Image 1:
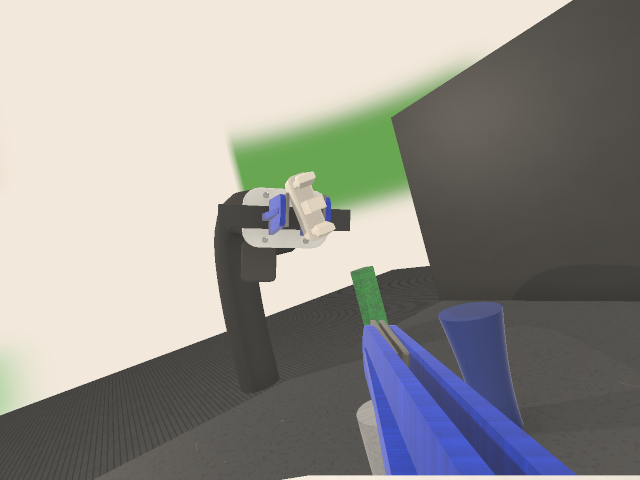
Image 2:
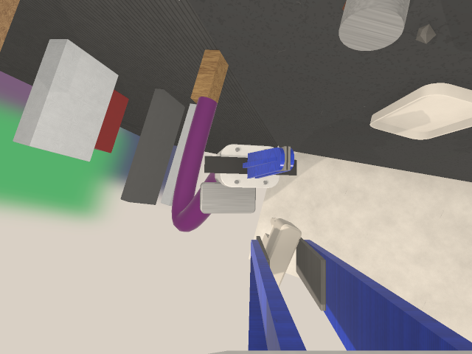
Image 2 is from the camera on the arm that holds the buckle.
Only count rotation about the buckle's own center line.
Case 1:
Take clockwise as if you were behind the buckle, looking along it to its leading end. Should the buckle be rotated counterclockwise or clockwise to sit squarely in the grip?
counterclockwise
